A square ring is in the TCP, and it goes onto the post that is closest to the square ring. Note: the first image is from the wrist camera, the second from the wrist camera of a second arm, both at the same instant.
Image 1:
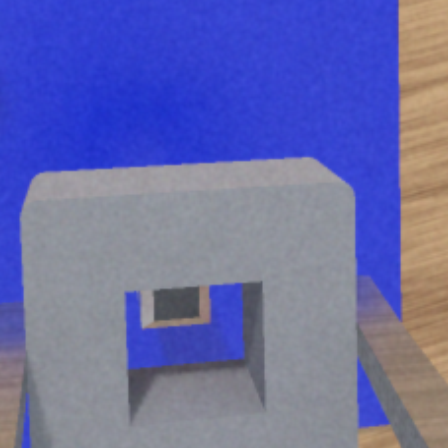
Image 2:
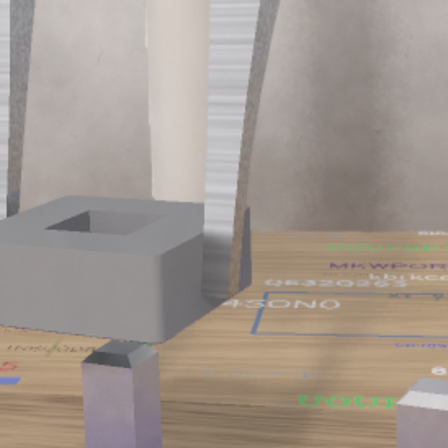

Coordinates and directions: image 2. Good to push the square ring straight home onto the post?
Yes. It's lined up and straight, so slide it straight on.
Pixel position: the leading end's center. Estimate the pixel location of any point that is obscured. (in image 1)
(183, 306)
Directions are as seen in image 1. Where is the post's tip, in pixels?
(176, 297)
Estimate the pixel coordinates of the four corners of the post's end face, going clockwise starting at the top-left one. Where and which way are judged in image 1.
(152, 276), (198, 273), (199, 317), (154, 321)
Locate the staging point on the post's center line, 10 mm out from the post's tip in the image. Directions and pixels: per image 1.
(183, 323)
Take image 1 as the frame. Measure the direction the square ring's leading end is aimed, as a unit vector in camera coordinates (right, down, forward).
[-0.14, -0.07, 0.99]
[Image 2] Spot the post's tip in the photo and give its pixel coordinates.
(119, 347)
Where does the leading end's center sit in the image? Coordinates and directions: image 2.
(110, 301)
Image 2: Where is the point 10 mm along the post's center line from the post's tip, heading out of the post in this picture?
(117, 297)
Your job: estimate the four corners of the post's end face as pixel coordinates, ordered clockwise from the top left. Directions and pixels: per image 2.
(94, 350), (111, 339), (144, 343), (127, 355)
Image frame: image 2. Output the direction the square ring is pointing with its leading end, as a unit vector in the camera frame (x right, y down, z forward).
[0.05, 0.98, 0.18]
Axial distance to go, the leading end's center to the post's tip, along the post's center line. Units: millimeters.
10 mm
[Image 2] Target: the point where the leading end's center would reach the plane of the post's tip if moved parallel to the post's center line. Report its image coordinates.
(113, 351)
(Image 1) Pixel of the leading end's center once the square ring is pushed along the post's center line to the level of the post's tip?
(176, 281)
